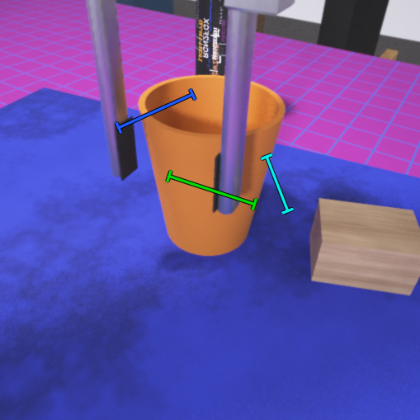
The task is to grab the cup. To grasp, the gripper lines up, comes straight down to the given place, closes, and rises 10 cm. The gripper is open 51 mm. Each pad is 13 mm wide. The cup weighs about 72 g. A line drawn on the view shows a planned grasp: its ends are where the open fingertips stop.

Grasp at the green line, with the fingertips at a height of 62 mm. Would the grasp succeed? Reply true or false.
false
